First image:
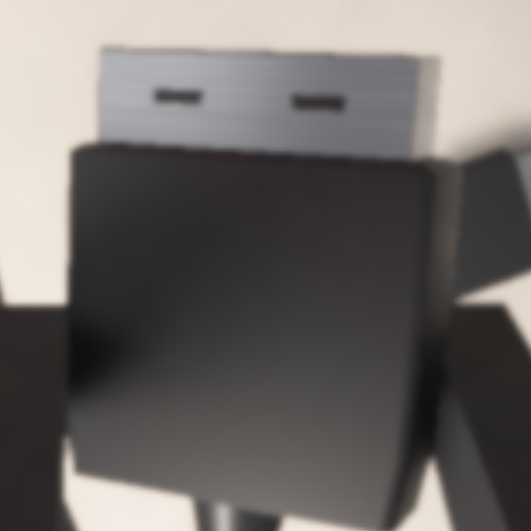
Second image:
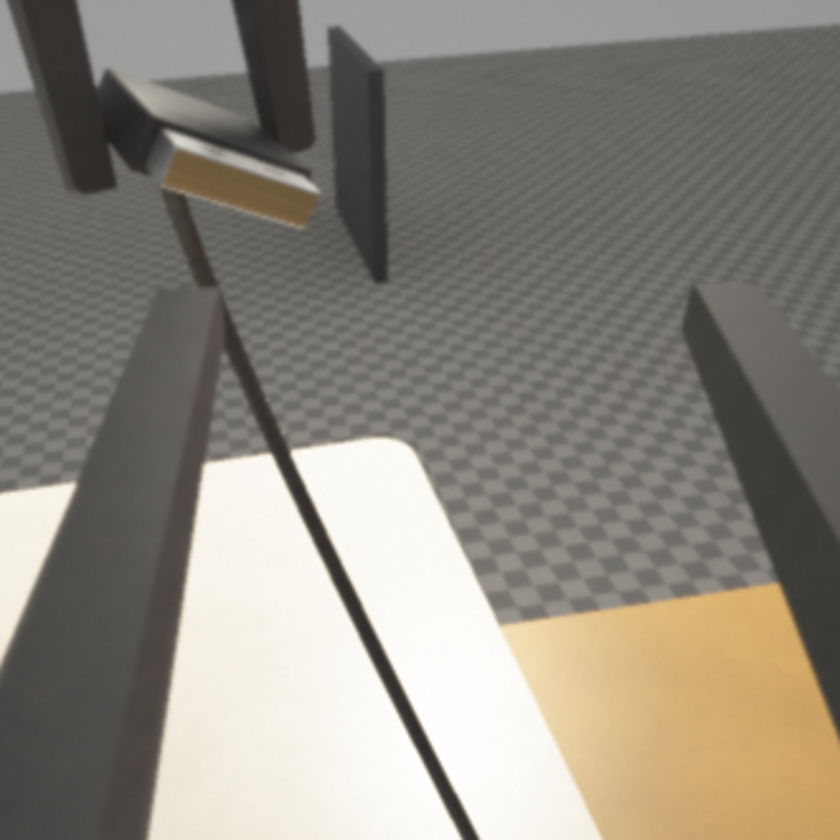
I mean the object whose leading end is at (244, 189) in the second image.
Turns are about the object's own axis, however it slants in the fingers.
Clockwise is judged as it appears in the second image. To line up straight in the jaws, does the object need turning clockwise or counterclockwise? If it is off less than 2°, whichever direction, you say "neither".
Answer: counterclockwise

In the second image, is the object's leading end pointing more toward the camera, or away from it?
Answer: toward
